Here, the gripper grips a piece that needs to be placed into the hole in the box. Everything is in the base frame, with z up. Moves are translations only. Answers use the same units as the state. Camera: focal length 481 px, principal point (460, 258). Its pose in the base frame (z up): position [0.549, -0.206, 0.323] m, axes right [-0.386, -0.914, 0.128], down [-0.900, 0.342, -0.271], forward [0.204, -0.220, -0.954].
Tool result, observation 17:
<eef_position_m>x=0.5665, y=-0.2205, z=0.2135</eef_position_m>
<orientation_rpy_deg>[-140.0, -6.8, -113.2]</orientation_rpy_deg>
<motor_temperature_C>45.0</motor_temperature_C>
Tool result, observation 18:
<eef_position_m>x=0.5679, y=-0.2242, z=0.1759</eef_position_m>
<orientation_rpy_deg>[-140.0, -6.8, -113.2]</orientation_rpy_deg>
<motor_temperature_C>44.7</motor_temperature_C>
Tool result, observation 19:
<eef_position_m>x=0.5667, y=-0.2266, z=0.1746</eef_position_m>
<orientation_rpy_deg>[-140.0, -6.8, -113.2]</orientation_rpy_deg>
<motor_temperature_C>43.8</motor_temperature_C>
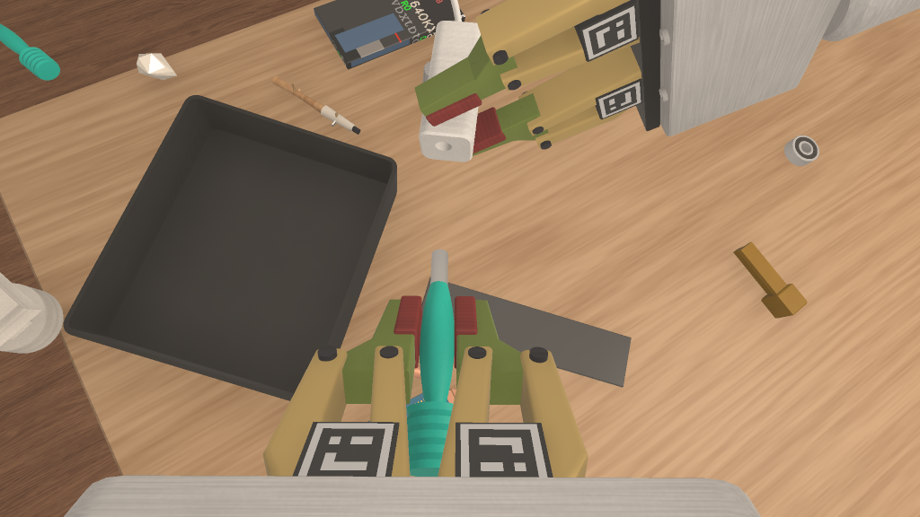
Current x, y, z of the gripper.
x=0.5667, y=-0.2266, z=0.1746

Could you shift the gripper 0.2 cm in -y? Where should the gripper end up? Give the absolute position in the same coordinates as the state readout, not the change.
x=0.5667, y=-0.2286, z=0.1746
